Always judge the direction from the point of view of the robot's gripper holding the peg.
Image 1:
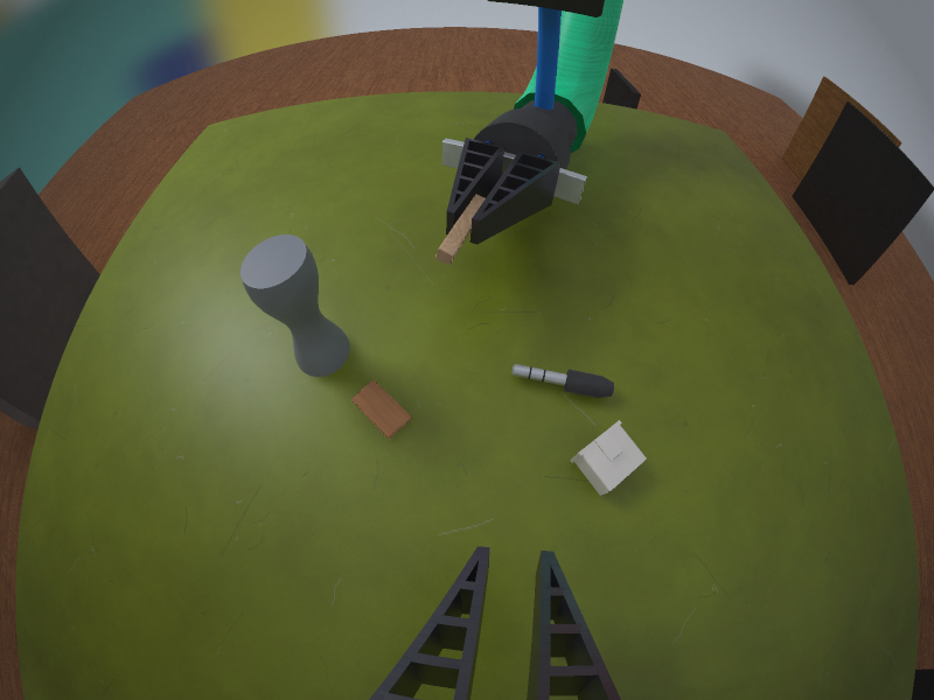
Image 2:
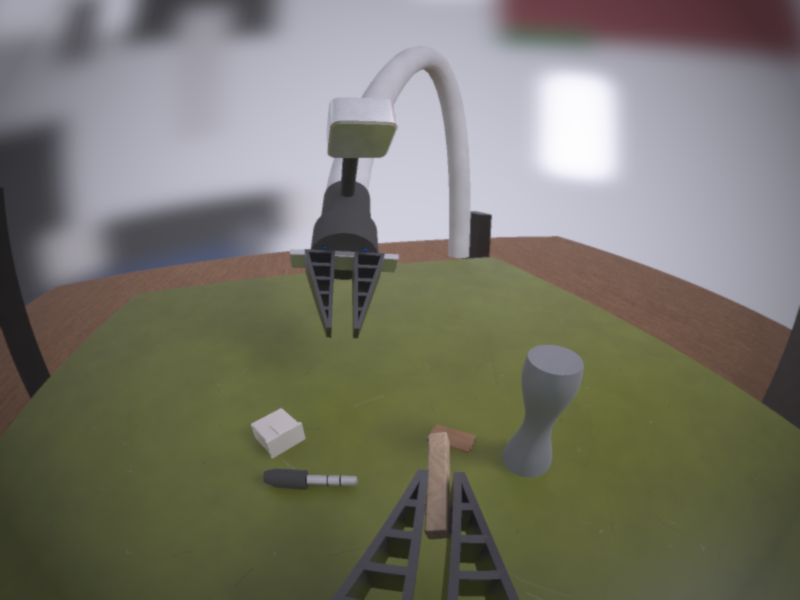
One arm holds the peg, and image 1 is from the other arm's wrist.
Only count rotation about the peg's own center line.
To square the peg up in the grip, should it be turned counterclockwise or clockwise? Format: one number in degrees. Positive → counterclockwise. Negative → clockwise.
-15
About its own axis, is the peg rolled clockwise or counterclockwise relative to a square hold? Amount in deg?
15° counterclockwise
